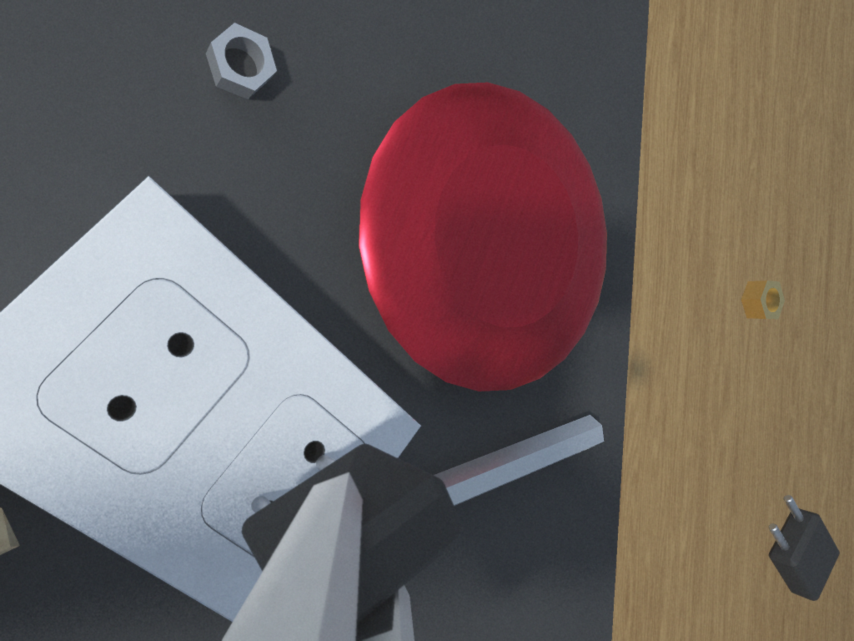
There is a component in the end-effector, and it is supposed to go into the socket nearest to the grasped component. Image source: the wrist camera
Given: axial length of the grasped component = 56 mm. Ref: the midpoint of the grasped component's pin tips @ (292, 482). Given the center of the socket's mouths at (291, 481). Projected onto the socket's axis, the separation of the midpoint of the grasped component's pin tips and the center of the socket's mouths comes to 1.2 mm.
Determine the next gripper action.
Twist the component 22° counterclockwise, as seen from its back end. Then guide it straight in.
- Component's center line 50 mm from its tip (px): (373, 551)
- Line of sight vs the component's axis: 24°
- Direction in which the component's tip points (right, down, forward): [-0.51, -0.02, 0.86]
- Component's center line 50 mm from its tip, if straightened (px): (373, 551)
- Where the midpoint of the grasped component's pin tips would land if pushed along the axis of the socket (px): (290, 481)
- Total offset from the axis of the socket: 0 mm
